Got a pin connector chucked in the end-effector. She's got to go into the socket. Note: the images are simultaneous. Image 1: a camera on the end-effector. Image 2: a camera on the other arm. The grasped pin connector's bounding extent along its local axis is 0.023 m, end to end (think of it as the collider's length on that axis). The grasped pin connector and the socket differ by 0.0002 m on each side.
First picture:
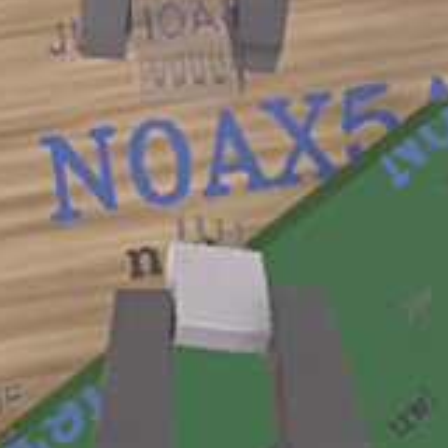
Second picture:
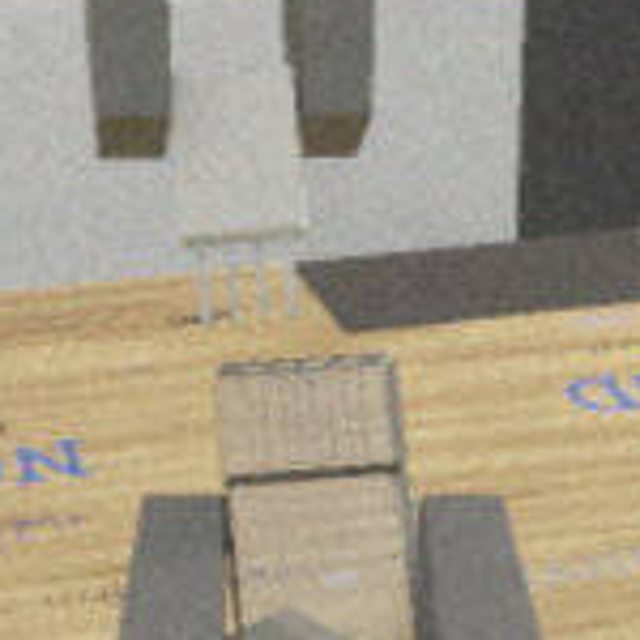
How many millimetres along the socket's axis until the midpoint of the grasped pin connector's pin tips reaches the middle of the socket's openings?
7.6 mm
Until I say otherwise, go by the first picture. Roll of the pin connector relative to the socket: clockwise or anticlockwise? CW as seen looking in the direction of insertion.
clockwise
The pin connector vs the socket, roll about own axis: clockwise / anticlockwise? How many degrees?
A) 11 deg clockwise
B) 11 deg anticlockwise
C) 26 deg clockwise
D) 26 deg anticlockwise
A
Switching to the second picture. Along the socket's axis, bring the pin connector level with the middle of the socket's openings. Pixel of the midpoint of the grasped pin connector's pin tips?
[259, 408]
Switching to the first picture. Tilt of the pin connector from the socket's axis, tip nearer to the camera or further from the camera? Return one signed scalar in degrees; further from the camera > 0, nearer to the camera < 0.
-1
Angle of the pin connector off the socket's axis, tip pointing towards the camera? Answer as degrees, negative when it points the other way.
+1
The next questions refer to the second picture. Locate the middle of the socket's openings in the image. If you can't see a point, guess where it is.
[301, 364]
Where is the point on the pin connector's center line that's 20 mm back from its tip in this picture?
[233, 107]
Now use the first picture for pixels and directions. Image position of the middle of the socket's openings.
[190, 81]
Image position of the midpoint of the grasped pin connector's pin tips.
[208, 219]
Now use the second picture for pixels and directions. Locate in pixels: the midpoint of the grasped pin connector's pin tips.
[250, 322]
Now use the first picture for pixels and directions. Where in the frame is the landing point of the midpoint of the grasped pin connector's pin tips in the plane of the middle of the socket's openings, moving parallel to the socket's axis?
[203, 187]
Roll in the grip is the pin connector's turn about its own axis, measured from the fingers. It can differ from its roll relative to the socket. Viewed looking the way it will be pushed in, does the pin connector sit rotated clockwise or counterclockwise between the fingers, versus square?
clockwise
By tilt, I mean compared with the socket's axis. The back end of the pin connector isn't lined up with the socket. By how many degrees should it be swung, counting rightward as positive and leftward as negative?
+2°
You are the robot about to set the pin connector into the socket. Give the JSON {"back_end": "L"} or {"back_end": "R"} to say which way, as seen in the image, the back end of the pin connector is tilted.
{"back_end": "L"}
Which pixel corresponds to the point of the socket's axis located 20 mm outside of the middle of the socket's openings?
[205, 166]
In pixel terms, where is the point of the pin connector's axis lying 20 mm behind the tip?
[220, 322]
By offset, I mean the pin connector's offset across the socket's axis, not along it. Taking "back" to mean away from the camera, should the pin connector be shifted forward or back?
forward
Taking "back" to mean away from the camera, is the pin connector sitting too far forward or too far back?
too far back
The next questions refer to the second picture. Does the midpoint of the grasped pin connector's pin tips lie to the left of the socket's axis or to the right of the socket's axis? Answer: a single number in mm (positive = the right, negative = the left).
-3.8
